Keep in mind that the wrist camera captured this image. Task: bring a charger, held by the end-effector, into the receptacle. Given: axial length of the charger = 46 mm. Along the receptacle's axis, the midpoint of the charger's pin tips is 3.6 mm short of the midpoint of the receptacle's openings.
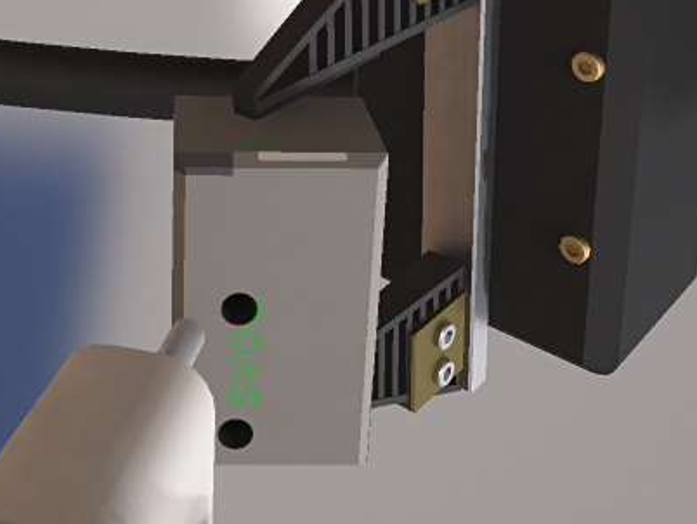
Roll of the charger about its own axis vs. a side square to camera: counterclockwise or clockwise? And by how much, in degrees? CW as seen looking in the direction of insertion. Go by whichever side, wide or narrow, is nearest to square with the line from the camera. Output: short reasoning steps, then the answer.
Across its tip, its midline runs from (172,394) to (203,400)
Square to the camera, that would run from (173,389) to (202,405)
So it's rolled about 22° counterclockwise
So: Counterclockwise, 22 degrees

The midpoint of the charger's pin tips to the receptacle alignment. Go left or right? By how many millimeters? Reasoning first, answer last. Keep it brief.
Tip at (188,397), receptacle at (237,372)
Gap along the axis ≈ 3.6 mm
Pushed straight in, it lands at (187,380)
Its miss has a component of 49.9 px left
Scale that way ≈ 7.54 px/mm
Offset = 49.9 / 7.54 = 6.6 mm
So: Right, 6.6 mm

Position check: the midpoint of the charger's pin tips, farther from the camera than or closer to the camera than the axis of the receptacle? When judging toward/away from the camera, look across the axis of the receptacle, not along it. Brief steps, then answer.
Tip at (188,397), receptacle at (237,372)
Gap along the axis ≈ 3.6 mm
Pushed straight in, it lands at (187,380)
Its miss has a component of 5.0 px farther from the camera
Scale that way ≈ 6.56 px/mm
Offset = 5.0 / 6.56 = 0.8 mm
So: Farther

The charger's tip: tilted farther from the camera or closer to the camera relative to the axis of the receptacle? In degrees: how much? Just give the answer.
Farther, 3 degrees

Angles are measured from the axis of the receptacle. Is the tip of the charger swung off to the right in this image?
Yes.

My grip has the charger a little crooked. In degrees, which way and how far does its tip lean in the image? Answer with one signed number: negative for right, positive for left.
-17°

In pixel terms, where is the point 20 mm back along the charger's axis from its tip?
(137,500)

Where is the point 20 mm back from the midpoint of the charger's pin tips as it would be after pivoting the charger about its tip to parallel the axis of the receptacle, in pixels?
(190,510)

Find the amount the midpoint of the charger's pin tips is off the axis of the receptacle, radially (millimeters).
6.7 mm
